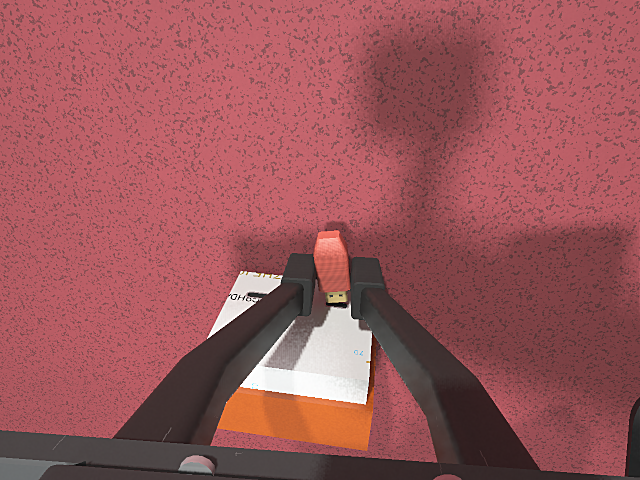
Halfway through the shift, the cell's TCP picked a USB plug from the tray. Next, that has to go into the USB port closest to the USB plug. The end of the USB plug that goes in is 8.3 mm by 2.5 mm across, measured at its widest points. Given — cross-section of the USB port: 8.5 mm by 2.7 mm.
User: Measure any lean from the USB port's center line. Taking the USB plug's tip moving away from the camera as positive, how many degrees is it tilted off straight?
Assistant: -2°
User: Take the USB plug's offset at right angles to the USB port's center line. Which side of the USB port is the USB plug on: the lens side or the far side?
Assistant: the lens side
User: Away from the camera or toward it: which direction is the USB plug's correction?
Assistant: Away from the camera.
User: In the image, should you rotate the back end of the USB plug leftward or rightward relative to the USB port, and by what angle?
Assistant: Rightward, 9°
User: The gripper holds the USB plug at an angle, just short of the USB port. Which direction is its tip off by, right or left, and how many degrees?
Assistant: Right, 9 degrees
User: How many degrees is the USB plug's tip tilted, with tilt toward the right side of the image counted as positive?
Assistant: 9°
